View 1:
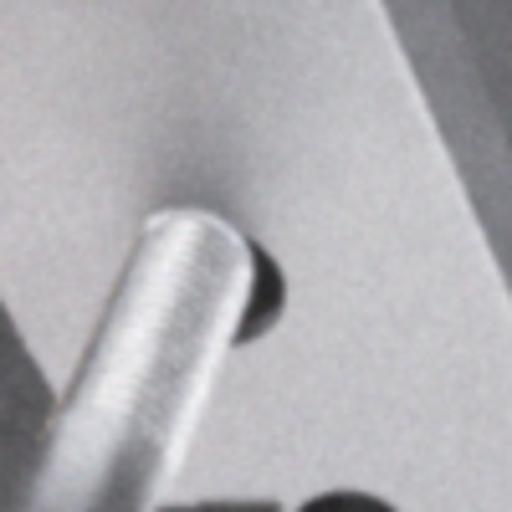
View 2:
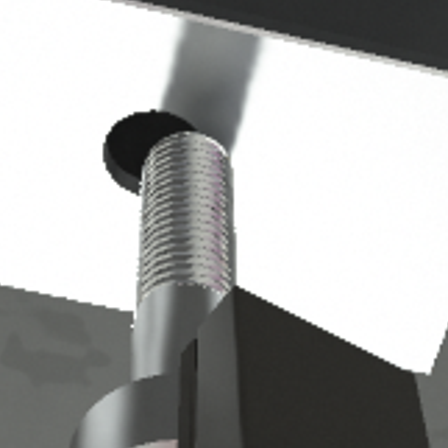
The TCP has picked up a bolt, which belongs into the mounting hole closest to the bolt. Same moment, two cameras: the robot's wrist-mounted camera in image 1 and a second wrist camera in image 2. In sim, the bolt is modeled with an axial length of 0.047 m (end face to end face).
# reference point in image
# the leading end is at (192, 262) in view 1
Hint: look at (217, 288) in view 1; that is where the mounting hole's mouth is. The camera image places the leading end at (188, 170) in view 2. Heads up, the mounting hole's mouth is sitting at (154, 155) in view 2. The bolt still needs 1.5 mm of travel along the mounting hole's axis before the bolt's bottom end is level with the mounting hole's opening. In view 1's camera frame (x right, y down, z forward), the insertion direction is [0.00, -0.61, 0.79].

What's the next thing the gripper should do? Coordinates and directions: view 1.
Swing the bolt's rear end 5° to the right, pivoting on its leading end. Shift the bolt 1.9 mm to the right and 2.4 mm further from the camera. Then slide it straight in.
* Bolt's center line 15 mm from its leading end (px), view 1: (138, 388)
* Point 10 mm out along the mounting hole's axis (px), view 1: (198, 372)
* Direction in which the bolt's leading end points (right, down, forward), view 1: [0.09, -0.60, 0.80]
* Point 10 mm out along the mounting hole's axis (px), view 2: (143, 220)
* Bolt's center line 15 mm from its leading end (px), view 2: (186, 264)
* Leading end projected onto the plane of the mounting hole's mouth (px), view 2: (189, 161)
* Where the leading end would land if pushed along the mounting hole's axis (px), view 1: (195, 250)

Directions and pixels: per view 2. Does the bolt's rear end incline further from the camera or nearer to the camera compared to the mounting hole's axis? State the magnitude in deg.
4° nearer

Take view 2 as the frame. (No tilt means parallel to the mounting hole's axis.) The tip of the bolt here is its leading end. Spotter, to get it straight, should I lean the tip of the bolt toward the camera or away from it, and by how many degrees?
Toward the camera, 4°
